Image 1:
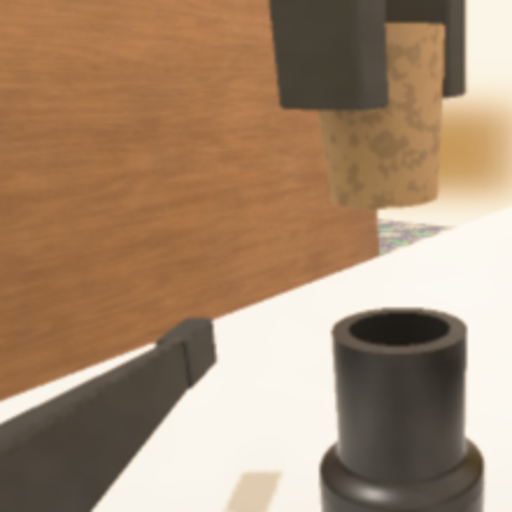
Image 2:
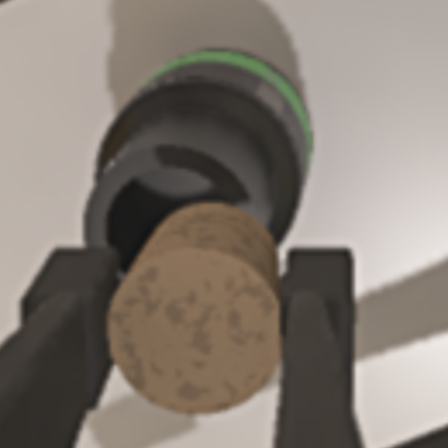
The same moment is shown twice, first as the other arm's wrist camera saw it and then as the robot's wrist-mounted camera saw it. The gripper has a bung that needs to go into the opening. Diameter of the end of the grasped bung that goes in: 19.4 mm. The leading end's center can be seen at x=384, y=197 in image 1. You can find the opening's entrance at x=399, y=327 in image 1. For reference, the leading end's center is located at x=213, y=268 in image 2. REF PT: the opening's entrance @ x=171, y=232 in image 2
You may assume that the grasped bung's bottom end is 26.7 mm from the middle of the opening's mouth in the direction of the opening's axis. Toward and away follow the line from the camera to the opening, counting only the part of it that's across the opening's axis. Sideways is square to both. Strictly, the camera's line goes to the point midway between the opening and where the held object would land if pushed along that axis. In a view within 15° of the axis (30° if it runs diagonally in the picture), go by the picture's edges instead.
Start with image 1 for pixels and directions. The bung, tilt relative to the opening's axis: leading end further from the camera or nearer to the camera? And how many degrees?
further, 2°
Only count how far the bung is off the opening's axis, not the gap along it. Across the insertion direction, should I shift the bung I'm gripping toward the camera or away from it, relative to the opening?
I should shift it away from the camera.
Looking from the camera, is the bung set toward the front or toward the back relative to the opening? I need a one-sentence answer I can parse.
It is set toward the front.
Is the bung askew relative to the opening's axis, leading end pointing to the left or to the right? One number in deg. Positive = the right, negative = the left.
+1
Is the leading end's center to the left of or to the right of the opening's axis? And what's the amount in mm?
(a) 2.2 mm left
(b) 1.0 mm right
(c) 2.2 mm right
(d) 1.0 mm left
a
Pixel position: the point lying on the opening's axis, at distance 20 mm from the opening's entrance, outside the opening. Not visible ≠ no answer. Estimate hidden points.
x=397, y=225
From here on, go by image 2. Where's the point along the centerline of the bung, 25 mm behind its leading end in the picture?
x=196, y=331
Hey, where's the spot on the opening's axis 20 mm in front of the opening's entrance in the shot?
x=149, y=272
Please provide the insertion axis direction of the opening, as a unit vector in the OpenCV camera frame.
[0.04, -0.32, 0.95]
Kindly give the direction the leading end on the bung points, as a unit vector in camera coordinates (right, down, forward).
[0.00, -0.32, 0.95]
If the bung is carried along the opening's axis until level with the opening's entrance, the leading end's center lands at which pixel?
x=234, y=216
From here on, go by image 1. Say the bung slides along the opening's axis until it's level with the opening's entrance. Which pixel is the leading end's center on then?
x=388, y=346
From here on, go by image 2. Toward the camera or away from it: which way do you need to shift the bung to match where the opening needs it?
Away
